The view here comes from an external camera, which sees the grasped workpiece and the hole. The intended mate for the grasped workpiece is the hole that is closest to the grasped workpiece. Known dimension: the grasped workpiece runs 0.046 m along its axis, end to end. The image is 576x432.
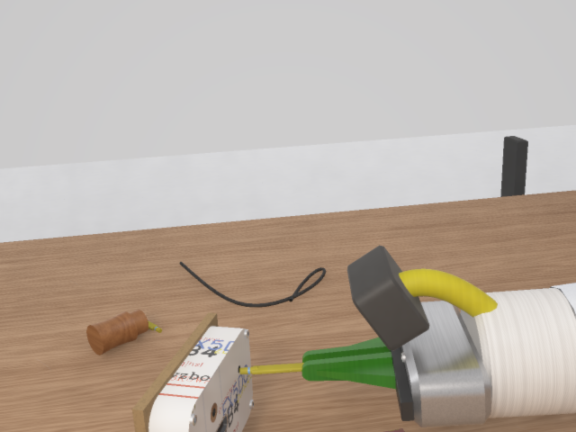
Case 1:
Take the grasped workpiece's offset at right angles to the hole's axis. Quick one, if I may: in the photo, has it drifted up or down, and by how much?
Down, 1.0 mm
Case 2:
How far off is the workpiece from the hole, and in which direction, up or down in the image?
1.0 mm down
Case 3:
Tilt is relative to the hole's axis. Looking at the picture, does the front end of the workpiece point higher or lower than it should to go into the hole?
lower
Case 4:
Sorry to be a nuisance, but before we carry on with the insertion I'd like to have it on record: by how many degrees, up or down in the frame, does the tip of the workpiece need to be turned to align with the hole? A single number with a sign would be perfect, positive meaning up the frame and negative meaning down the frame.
+8.4°
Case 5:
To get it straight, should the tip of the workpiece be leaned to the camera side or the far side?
Lean it 7.1° to the far side.
